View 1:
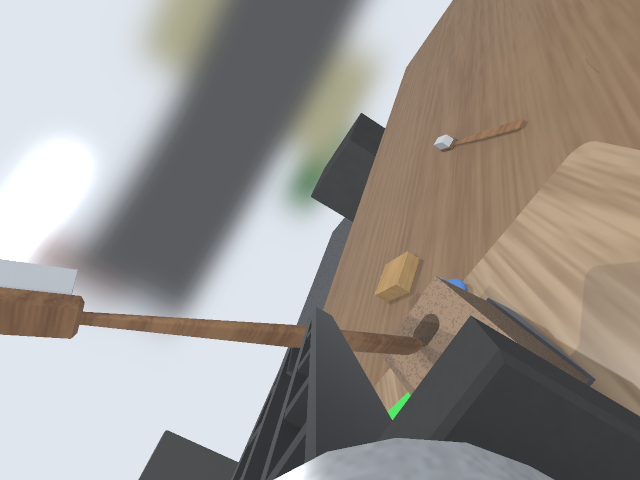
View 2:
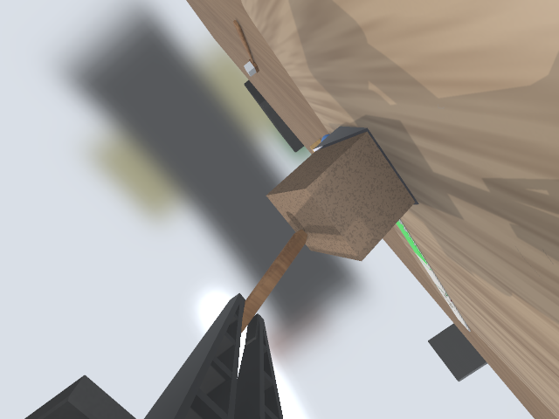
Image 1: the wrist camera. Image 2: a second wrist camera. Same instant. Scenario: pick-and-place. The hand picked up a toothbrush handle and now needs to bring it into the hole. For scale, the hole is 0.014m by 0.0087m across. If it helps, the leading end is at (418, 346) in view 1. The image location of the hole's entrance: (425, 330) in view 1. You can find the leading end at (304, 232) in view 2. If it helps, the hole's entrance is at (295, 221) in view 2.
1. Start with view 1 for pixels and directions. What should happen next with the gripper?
Swing the toothbrush handle's tail end 9 deg up in the image and 4 deg towards the camera, pivoting on its leading end. Turn it 16 deg counterclockwise, as seen from its tail end. Shift the toothbrush handle 6.8 mm up in the image. Then guide it straight in.
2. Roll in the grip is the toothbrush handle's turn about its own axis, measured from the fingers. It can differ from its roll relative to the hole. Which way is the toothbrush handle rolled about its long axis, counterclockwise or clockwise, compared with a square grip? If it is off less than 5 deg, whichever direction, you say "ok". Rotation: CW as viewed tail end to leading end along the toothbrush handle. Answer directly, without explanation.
clockwise
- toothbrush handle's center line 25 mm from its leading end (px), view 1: (367, 342)
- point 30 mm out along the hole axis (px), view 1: (370, 310)
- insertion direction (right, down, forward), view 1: [0.76, 0.35, 0.54]
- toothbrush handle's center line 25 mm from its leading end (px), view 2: (275, 272)
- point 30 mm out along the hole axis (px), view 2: (253, 262)
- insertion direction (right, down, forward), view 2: [0.70, -0.65, 0.29]
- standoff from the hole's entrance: 0.6 mm
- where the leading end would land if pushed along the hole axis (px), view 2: (305, 231)
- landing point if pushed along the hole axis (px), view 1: (419, 347)
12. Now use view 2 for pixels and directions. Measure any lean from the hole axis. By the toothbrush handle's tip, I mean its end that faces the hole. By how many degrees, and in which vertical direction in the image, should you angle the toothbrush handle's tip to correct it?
9° down
